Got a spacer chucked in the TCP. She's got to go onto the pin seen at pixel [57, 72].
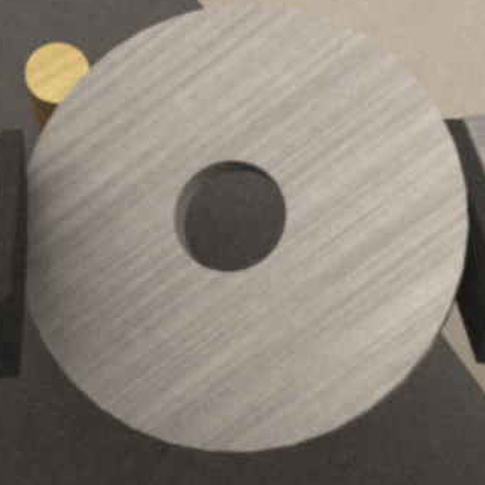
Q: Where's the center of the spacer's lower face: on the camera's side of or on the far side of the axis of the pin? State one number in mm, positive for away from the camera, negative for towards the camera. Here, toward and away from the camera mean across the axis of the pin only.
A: -18.0
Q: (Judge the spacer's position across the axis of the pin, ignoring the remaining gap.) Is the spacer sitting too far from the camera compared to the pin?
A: No
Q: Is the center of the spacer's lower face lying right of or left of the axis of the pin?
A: right
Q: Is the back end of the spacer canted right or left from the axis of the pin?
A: left
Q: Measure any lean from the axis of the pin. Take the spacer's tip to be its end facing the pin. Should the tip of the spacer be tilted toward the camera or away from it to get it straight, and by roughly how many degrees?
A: Toward the camera, 2°
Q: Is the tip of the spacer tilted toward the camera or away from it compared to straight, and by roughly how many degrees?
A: Away from the camera, 2°
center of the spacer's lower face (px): (237, 224)
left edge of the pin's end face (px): (25, 70)
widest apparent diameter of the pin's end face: 64 px
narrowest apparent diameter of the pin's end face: 59 px
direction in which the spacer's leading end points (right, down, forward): [0.28, 0.27, 0.92]
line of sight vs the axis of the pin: 22°
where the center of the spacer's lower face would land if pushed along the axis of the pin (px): (231, 239)
